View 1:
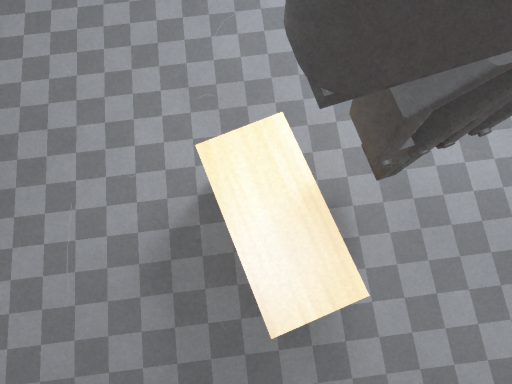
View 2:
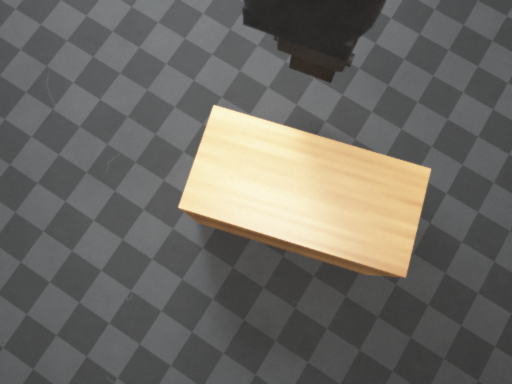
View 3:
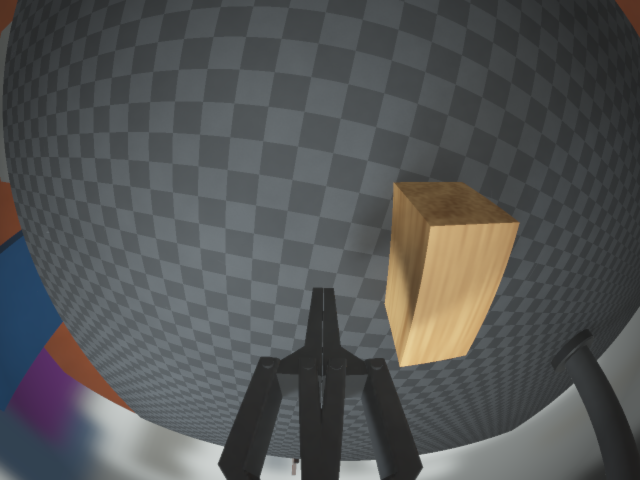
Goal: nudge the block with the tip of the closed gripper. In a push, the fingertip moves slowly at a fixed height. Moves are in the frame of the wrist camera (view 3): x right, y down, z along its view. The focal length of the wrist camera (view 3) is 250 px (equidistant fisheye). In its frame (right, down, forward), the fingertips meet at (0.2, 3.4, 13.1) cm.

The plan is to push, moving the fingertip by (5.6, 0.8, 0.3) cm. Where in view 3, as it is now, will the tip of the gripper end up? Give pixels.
(419, 310)

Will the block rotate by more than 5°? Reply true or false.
true

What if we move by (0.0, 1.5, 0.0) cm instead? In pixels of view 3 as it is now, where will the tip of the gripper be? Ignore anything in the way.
(323, 328)

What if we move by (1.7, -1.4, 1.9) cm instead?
(350, 272)

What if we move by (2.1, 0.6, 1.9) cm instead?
(357, 304)
